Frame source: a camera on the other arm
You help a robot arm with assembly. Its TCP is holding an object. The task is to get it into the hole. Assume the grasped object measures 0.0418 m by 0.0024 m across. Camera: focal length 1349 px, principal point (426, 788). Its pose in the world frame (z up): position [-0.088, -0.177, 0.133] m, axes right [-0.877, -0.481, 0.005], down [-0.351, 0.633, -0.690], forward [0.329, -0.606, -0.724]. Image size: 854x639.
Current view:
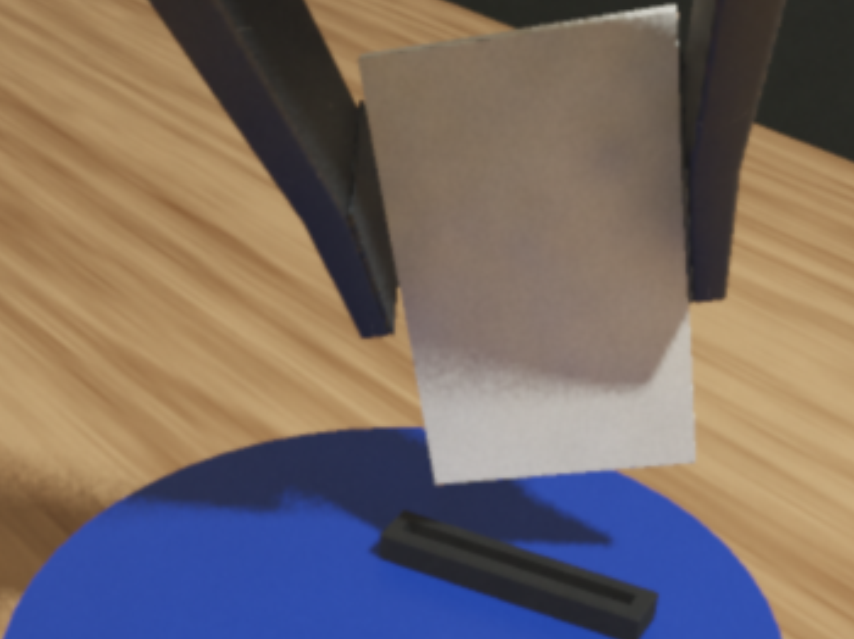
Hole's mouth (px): (515, 561)
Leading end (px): (563, 470)
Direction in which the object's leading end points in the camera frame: [0.17, 0.74, 0.65]
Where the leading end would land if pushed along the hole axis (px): (556, 545)
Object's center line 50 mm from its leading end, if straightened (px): (592, 151)
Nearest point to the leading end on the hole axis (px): (520, 486)
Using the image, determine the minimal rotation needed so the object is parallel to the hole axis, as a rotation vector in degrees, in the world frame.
[1, -11, 0]
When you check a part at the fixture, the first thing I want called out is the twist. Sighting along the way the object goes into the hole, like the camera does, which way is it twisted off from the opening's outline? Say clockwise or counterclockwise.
counterclockwise
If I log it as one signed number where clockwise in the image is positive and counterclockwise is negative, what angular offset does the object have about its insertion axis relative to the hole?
-21.1°
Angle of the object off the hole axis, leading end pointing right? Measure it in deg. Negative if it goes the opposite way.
10.4
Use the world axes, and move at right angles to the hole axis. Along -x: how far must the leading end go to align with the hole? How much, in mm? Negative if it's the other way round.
-4.1
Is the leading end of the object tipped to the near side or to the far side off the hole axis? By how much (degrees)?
Near side, 3.7°
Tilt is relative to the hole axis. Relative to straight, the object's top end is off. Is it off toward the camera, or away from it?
away
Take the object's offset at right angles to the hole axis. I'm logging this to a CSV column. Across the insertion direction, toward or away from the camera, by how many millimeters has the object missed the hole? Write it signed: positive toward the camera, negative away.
-5.2
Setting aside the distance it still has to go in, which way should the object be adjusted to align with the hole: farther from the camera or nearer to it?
Nearer
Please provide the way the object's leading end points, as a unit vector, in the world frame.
[-0.19, -0.01, -0.98]
